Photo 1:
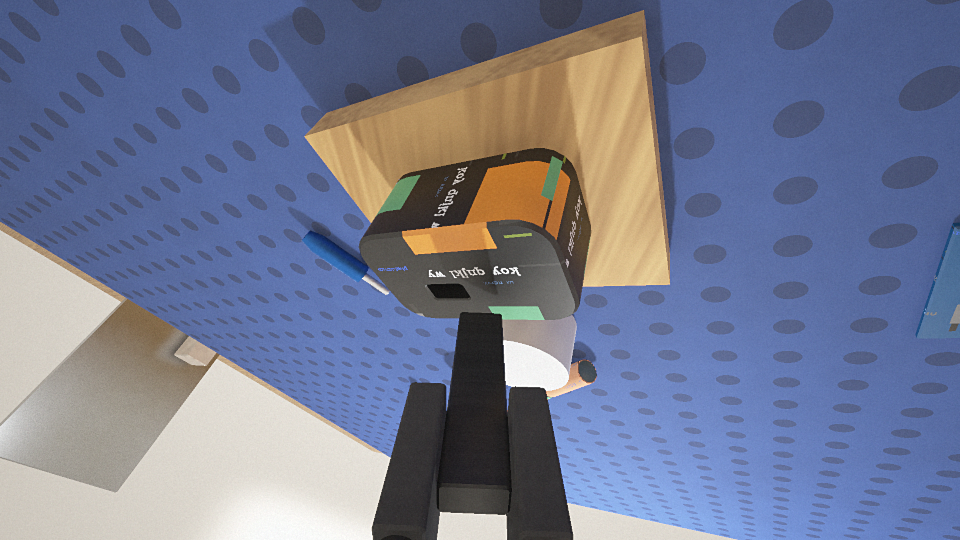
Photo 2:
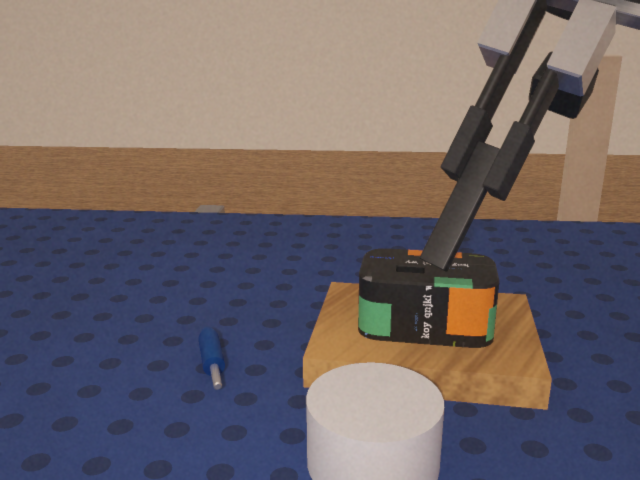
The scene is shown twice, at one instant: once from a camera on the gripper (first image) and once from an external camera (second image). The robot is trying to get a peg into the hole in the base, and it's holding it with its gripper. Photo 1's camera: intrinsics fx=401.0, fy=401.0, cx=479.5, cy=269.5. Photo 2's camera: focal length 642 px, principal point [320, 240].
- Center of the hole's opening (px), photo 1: [447, 292]
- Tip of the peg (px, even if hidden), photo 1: [480, 322]
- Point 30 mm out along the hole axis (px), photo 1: [414, 374]
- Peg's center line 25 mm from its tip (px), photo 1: [478, 371]
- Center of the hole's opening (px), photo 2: [410, 269]
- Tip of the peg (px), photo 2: [432, 265]
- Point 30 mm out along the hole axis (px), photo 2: [413, 211]
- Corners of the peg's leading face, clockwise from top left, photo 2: [419, 258], [443, 270], [446, 271], [423, 260]
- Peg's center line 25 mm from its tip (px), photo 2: [456, 218]
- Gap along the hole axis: 6 mm
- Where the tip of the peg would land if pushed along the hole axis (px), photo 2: [432, 277]
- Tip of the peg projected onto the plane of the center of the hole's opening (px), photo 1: [485, 307]
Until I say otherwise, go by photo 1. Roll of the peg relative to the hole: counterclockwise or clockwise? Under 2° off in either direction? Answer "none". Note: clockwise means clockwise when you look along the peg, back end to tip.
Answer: Clockwise
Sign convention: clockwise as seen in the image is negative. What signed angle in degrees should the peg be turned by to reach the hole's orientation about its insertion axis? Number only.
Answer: 21
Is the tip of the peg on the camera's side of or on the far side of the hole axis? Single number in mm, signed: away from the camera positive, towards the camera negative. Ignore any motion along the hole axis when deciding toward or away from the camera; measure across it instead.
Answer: 0
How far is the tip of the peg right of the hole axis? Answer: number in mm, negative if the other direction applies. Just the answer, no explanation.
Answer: +14
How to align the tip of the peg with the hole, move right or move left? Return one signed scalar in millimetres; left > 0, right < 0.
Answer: +14
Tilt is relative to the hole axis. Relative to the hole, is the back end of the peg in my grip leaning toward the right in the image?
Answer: Yes
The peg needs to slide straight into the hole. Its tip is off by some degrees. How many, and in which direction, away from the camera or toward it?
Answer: 31 degrees, away from the camera.
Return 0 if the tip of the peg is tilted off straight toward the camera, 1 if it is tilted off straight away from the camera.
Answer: 1
